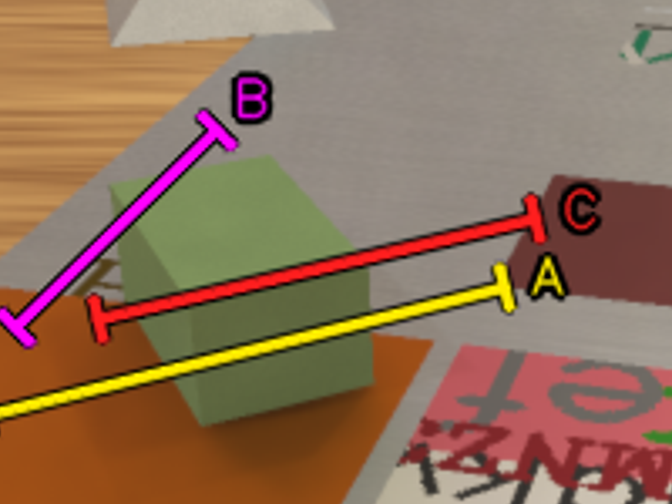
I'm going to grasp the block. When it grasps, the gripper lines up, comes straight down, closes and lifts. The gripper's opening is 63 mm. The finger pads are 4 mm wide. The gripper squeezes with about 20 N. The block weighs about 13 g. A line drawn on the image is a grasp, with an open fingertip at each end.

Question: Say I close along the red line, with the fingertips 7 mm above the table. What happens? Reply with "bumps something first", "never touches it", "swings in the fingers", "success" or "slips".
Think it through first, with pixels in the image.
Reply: Open fingertips: [98, 319] and [535, 218]
Way in: clear.
The fingers overlap it by 10 mm from their tips.
Width at the pads: 22 mm
Once gripped, the pads press on it head-on.
Weight: about 13 g
Center of mass: [238, 281], 1 mm horizontally from the middle of where it's gripped
The pads can hold that.
Answer: success
